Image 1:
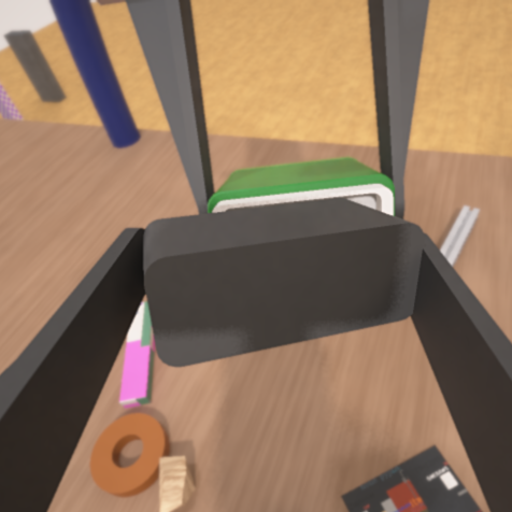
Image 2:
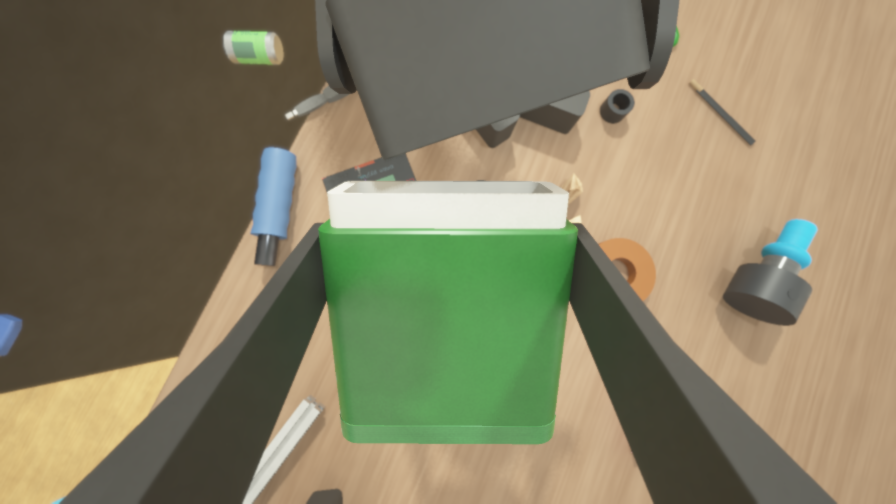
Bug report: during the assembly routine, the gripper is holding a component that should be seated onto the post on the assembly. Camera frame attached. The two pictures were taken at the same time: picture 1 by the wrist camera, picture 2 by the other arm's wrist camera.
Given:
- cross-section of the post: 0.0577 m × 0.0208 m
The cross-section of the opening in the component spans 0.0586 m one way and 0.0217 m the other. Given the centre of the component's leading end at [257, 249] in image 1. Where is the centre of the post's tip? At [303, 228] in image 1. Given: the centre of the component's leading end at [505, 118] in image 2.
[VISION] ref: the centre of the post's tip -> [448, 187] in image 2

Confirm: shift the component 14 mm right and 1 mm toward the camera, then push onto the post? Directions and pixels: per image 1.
No. Tilt the component's back end 18 degrees left, pivoting on its leading end. Roll it 3 degrees counterclockwise, as seen from its back end. Then make that move, and guide it straight on.
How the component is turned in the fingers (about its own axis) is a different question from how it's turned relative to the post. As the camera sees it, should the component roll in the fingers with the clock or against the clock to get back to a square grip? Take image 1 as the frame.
with the clock
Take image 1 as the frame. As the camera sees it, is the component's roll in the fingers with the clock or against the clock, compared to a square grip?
against the clock
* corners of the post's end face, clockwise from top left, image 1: [210, 206], [392, 186], [393, 250], [220, 267]
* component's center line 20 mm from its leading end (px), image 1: [279, 272]
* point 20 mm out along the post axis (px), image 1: [306, 247]
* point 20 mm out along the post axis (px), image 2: [448, 103]
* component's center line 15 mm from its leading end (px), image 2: [488, 53]
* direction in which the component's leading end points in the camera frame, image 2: [0.31, 0.90, 0.29]
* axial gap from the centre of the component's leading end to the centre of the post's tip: 17 mm
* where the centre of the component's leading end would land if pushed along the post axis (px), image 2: [502, 187]
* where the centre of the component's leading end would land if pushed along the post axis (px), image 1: [260, 233]
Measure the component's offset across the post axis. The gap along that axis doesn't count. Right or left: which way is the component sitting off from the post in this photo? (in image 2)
right
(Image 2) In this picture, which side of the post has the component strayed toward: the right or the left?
It has strayed toward the right.
